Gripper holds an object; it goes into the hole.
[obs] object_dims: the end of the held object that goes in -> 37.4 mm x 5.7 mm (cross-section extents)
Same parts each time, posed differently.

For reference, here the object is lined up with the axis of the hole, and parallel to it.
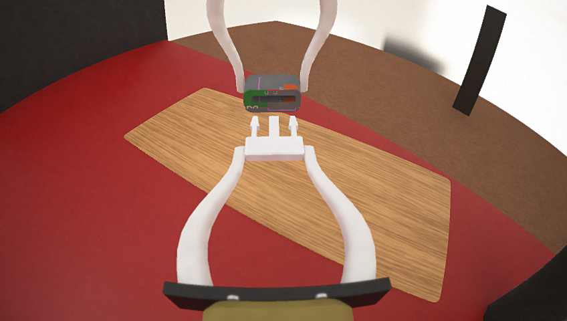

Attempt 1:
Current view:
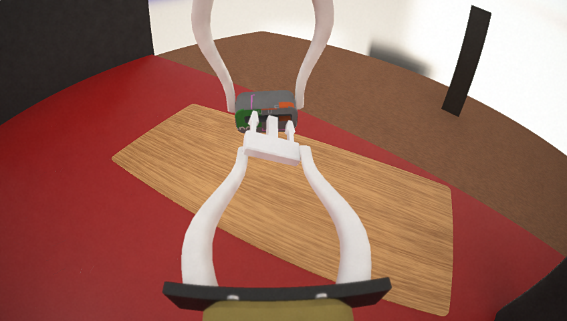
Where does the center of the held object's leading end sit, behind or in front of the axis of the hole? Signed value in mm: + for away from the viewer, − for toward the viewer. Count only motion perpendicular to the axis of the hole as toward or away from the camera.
-2
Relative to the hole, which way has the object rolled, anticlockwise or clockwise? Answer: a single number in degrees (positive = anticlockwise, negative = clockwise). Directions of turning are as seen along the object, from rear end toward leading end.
-21
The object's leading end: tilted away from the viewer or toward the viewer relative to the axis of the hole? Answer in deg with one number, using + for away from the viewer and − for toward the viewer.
-2
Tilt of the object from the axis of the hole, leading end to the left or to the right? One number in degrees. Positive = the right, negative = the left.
+3
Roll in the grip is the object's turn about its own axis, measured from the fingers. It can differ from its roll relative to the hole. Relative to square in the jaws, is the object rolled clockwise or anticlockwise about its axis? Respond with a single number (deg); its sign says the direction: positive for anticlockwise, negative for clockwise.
-21
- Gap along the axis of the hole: 2 mm

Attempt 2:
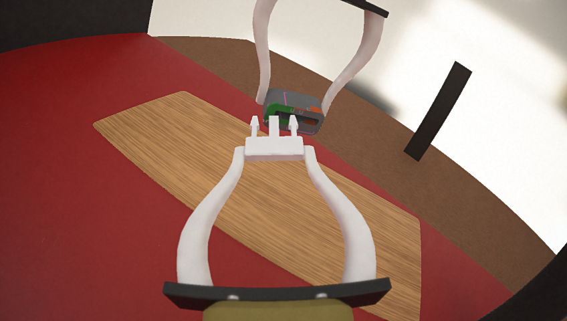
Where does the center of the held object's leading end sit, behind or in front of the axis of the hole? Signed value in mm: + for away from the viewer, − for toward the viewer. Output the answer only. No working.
-8
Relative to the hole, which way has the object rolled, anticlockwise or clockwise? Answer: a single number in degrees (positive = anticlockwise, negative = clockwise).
+16
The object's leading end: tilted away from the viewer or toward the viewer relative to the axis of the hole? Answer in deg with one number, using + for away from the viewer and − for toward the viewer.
-6
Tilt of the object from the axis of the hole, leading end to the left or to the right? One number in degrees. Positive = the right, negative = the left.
+3
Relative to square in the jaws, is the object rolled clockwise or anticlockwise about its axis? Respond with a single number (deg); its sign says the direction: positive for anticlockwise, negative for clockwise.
0
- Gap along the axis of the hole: 6 mm

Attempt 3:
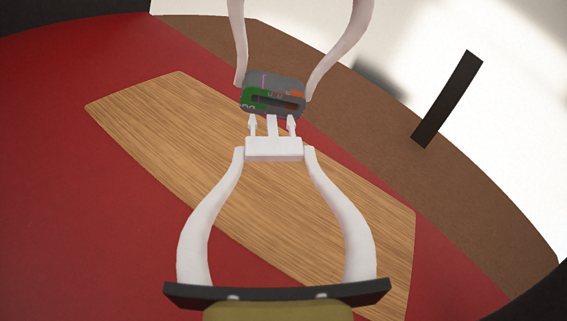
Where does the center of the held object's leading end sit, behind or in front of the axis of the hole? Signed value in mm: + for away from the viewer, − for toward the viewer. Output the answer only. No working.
+11
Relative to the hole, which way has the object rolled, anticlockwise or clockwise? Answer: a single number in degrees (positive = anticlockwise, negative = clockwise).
+9
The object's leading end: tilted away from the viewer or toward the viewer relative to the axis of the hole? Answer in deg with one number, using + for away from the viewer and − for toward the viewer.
-4
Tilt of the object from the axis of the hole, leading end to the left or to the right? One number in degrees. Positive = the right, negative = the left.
-4
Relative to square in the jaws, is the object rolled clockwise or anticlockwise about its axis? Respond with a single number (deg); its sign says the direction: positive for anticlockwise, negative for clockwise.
-7
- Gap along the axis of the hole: 3 mm
